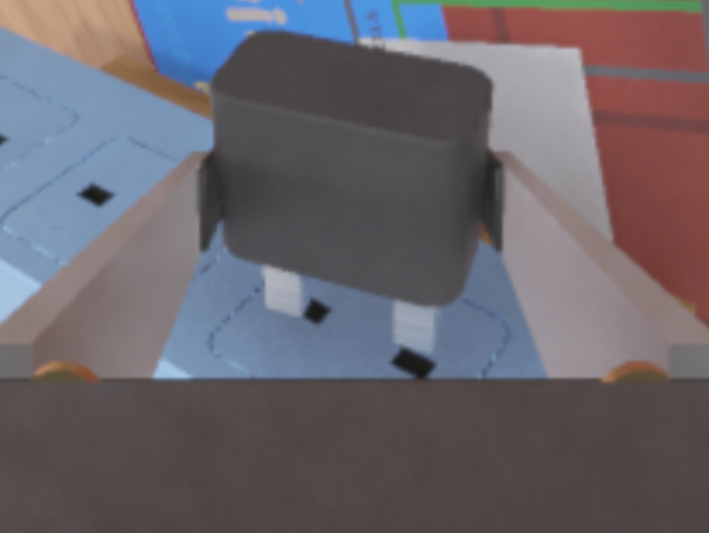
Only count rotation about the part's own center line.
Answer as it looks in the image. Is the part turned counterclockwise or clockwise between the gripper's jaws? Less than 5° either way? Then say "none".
clockwise
